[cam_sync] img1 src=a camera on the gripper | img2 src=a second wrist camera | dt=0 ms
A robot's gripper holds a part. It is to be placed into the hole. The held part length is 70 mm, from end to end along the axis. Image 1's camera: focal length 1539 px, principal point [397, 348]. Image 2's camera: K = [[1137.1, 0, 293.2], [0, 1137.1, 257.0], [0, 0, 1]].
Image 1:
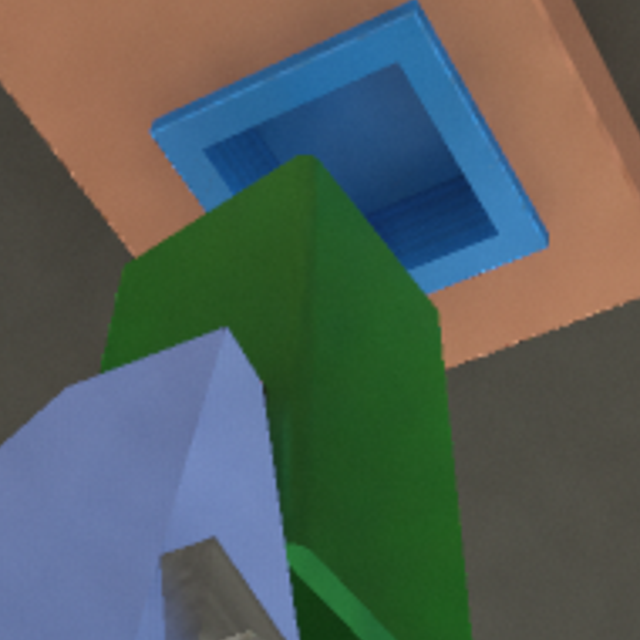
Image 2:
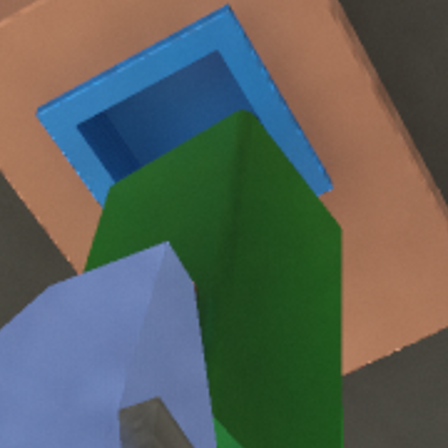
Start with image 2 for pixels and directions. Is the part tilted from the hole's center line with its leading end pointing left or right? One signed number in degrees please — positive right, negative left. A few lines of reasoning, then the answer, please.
Leading end at [226, 213]
30 mm back along its center line: [209, 323]
If it were straight, that would be at [227, 309]
The difference has a component of 16.9 px left
At about 6.73 px/mm, that's 16.9 / 6.73 = 2.5 mm
Its rear end leans asin(2.5 / 30) = 5° that way, so its leading end points right
Answer: 5
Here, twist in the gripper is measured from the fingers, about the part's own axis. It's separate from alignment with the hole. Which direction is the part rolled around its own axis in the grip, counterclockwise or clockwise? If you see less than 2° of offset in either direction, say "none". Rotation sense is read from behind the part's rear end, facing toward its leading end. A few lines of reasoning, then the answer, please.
Across its leading end, its midline runs from [156, 251] to [298, 172]
Square in the fingers, that would run from [148, 240] to [306, 184]
So it's rolled about 10° counterclockwise
Answer: counterclockwise
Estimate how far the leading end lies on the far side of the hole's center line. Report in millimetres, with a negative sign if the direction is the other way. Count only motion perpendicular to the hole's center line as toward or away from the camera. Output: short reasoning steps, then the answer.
Image 2: leading end at [226, 213], hole at [188, 153]
Image 1: leading end at [282, 296], hole at [352, 192]
Let g be the gap along the axis, d the offset away from image 2's camera, and s the offset to the right in image 2
s ≈ 7.0 mm
In image 2 it looks 9.7 mm out along the axis: 0.43 g + 0.9 d - 0.03 s = 9.7
In image 1 it looks 14.2 mm out along the axis: 0.55 g - 0.83 d + 0.07 s = 14.2
Solving: g = 24.1 mm, d = -0.5 mm
Answer: -0.5
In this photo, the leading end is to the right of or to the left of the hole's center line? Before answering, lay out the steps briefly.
Leading end at [226, 213], hole at [188, 153]
Gap along the axis ≈ 24.1 mm
Pushed straight in, it lands at [225, 152]
Its miss has a component of 37.2 px right
Scale that way ≈ 5.31 px/mm
Offset = 37.2 / 5.31 = 7.0 mm
Answer: right
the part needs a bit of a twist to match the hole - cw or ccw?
cw
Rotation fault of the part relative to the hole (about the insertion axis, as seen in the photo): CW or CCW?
CCW
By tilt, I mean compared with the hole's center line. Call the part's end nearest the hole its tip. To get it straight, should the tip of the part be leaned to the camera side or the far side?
Lean it 5° to the far side.
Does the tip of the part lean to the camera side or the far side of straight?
It leans to the camera side, by 5°.
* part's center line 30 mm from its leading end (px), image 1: [274, 440]
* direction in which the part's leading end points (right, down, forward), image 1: [-0.03, -0.56, 0.83]
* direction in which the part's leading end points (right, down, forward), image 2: [0.03, -0.58, 0.81]
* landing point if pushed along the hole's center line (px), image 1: [302, 191]
